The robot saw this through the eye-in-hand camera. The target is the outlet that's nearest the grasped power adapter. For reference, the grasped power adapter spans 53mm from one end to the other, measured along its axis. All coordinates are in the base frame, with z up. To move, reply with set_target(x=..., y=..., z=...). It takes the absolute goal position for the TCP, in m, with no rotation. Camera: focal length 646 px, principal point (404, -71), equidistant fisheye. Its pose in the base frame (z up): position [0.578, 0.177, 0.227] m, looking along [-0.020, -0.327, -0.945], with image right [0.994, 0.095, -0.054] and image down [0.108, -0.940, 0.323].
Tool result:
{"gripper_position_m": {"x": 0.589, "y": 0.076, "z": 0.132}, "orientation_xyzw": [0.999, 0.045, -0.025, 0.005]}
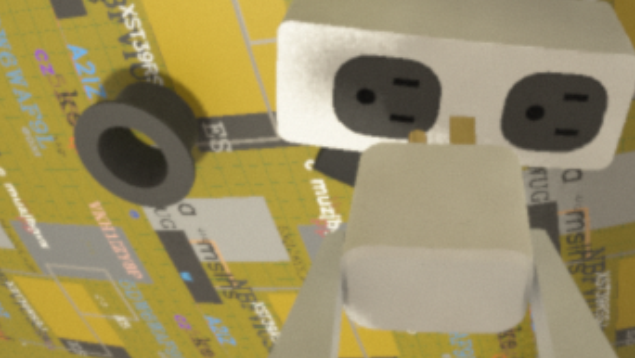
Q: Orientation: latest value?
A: [0.999, 0.045, -0.025, 0.005]
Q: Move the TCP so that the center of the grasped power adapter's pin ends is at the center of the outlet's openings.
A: set_target(x=0.574, y=0.072, z=0.111)
